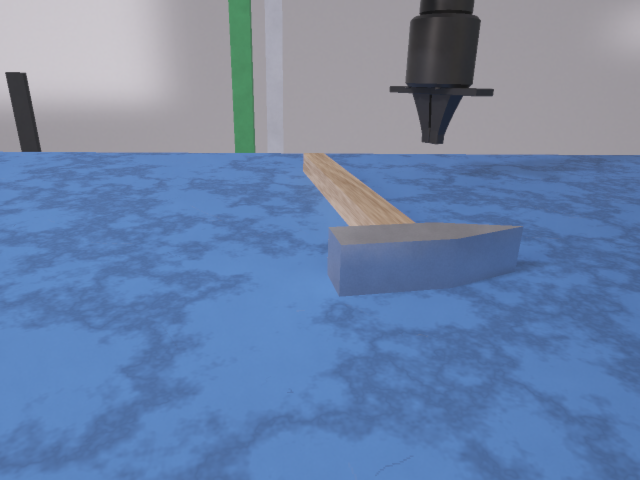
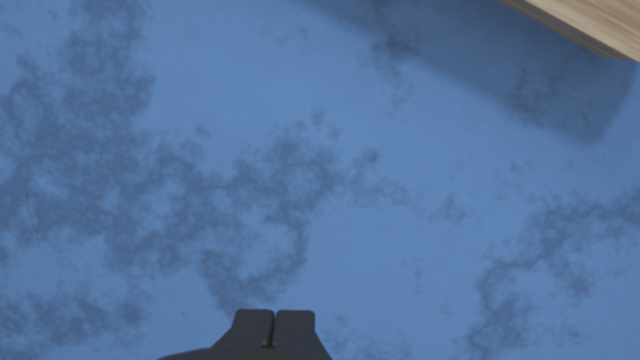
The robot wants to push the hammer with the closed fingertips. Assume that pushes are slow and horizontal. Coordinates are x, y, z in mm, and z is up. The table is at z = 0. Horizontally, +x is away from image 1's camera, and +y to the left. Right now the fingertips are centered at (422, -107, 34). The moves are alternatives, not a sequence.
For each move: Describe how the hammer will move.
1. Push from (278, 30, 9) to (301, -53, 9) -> It slides, and turns clockwise by about 25° (seen from above).
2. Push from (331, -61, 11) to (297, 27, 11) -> It slides, and turns counterclockwise by about 30° (seen from above).
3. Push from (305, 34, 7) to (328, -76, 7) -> It slides, and turns clockwise by about 30° (seen from above).
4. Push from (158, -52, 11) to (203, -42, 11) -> It slides along with almost no turn.
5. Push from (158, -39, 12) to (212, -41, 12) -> It slides along with almost no turn.
